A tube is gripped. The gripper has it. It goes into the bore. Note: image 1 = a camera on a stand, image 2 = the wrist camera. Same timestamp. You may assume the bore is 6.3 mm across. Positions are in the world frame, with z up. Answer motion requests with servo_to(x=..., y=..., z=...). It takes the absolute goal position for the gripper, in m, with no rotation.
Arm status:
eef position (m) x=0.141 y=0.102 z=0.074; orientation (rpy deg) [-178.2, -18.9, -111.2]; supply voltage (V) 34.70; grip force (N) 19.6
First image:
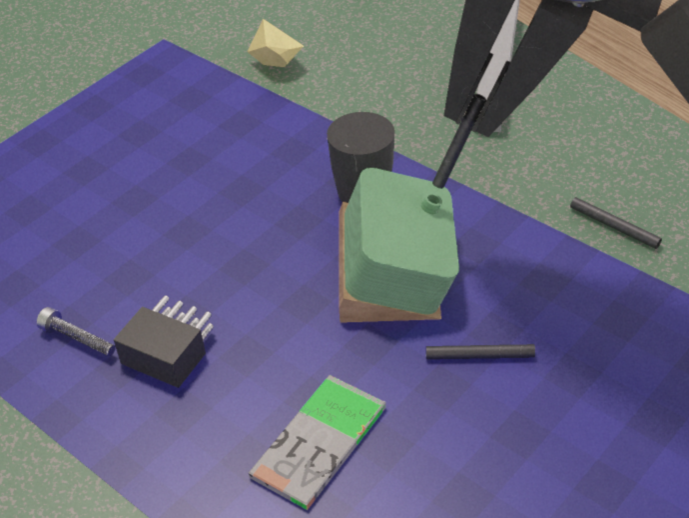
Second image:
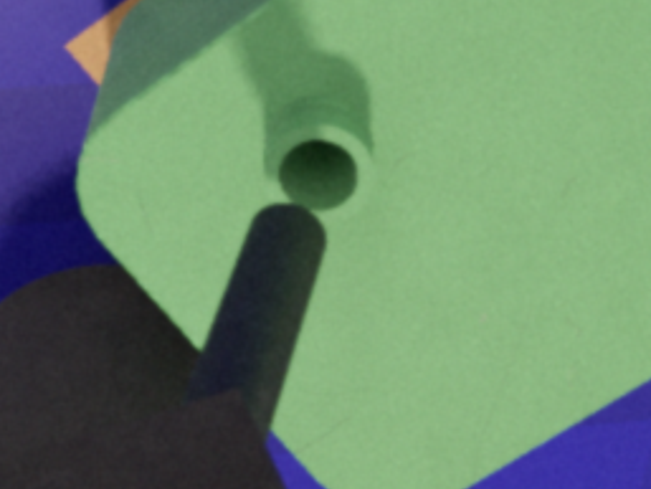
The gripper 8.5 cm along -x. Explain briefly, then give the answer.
Now at x=0.141 y=0.102 z=0.074
Move by x=-0.085 y=0.000 z=0.000
x: 0.141 - 0.085 = 0.056
y: 0.102 + 0.000 = 0.102
z: 0.074 + 0.000 = 0.074
=> servo_to(x=0.056, y=0.102, z=0.074)
